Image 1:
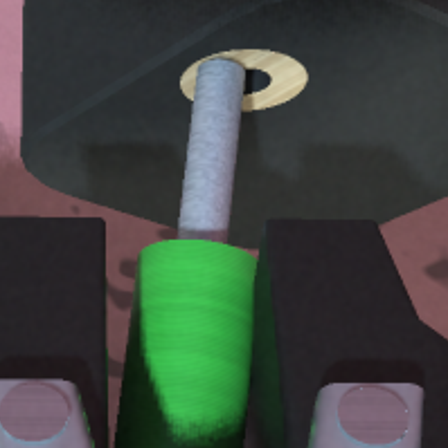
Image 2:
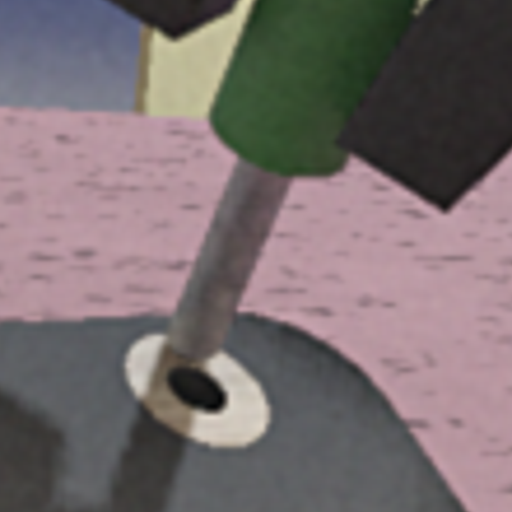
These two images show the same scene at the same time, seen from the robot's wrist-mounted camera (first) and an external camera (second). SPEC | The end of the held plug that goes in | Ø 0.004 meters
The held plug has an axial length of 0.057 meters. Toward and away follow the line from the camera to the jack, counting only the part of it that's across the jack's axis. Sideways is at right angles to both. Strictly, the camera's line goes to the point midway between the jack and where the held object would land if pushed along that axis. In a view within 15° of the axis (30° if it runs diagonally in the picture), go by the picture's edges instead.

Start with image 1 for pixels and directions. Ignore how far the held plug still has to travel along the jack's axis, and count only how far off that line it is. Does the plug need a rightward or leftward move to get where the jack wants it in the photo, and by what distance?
Rightward, 1.7 mm
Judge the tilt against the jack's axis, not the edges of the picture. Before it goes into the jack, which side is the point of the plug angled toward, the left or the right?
It's angled toward the right.
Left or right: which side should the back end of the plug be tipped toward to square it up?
Right
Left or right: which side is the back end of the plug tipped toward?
Left
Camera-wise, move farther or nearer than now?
Farther
